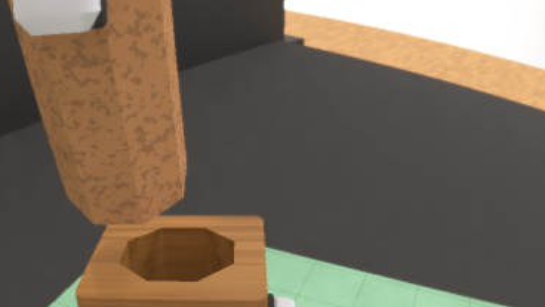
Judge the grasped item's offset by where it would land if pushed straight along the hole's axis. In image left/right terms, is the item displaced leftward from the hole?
Yes
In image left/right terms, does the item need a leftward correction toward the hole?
No
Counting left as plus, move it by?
-7.8 mm
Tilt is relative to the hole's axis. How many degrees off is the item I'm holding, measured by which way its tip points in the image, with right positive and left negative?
4°
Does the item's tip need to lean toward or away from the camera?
It needs to lean toward the camera.
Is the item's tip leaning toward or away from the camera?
It's leaning away from the camera.
